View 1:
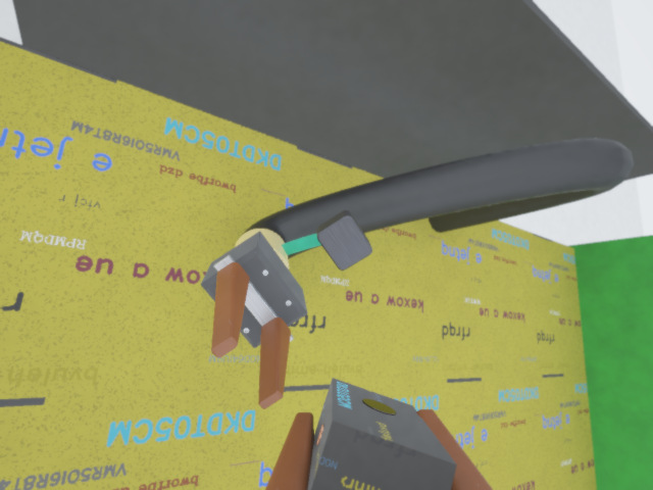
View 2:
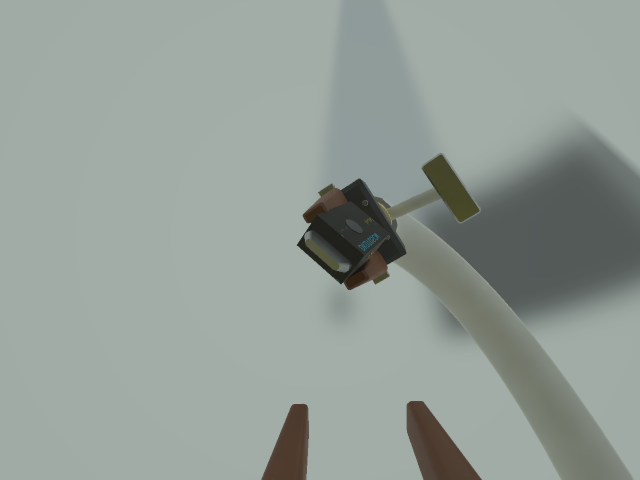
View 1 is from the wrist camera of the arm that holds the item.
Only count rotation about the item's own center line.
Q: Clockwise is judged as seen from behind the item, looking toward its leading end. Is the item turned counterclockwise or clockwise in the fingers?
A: clockwise

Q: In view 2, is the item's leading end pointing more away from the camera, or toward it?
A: toward
